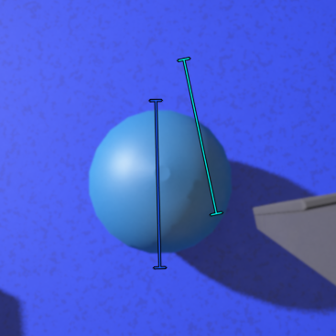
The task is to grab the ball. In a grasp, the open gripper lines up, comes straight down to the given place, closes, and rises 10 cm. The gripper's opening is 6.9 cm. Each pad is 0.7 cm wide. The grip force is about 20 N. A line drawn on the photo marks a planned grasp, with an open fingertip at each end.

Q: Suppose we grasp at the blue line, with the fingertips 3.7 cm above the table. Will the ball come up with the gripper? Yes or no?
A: Yes
